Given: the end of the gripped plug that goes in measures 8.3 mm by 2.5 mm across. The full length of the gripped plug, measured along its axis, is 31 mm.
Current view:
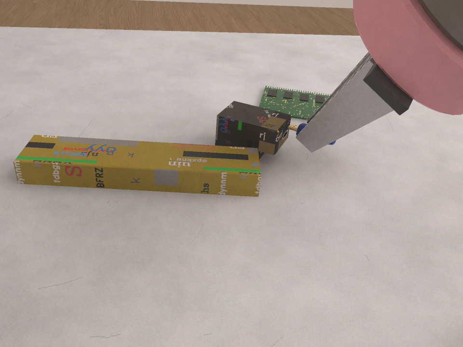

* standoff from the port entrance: 0.2 cm
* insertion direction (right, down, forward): [-0.91, -0.27, 0.30]
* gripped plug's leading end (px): [289, 126]
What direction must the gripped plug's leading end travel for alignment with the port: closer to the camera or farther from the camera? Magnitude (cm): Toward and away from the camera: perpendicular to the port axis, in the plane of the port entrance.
Hard to tell from this view: probably between 0.8 cm closer and 0.5 cm farther. A closer look or another angle would help.
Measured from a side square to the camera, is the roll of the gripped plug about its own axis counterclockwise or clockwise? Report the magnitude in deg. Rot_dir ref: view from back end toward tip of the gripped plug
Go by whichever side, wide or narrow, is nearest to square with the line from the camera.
Unclear from this view: probably between 2.0 degrees counterclockwise and 39.0 degrees counterclockwise. A closer look or another angle would help.
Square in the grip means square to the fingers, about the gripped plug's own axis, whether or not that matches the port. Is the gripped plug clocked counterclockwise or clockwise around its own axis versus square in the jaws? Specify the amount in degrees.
Hard to tell from this view: probably between 49.0 degrees clockwise and 11.0 degrees clockwise. A closer look or another angle would help.
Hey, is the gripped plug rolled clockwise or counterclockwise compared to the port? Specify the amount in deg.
Can't tell exactly from this view: somewhere between 24.0 degrees clockwise and 13.0 degrees counterclockwise. I'd look again from closer, or from another side.
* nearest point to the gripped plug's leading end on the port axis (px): [287, 135]
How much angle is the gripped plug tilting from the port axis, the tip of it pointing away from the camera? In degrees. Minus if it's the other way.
4.6
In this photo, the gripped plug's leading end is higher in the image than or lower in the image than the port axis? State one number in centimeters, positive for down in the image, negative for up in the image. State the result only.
-0.6
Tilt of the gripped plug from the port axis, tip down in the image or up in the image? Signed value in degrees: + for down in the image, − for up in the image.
-2.4
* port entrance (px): [285, 134]
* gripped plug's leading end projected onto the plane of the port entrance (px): [287, 125]
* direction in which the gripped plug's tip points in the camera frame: [-0.87, -0.31, 0.37]
